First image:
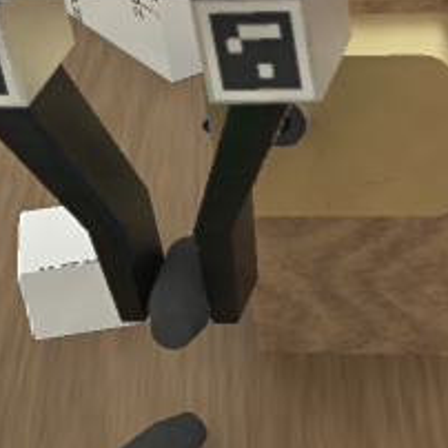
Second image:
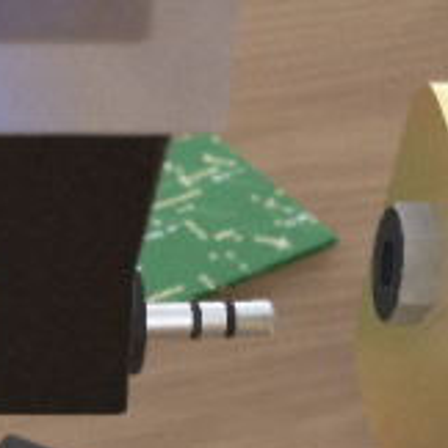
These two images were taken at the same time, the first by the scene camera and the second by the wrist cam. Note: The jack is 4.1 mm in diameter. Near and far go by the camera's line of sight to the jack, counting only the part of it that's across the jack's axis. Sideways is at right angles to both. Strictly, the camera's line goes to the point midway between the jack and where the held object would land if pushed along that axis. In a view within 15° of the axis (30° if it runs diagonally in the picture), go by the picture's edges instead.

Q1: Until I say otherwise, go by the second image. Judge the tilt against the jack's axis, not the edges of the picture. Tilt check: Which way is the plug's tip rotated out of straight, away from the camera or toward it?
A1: The tip is rotated 6° away from the camera.

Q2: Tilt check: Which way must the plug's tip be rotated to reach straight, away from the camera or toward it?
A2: The tip must be rotated 6° toward the camera.

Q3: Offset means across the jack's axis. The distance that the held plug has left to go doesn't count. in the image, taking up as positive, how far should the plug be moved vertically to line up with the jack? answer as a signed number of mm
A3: +4.8 mm

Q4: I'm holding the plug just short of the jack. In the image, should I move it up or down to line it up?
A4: up

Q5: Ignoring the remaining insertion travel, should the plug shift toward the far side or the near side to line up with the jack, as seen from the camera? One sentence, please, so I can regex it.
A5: It should shift toward the near side.

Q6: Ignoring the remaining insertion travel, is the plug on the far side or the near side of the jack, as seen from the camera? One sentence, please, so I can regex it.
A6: It is on the far side.

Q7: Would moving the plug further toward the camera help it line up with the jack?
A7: Yes
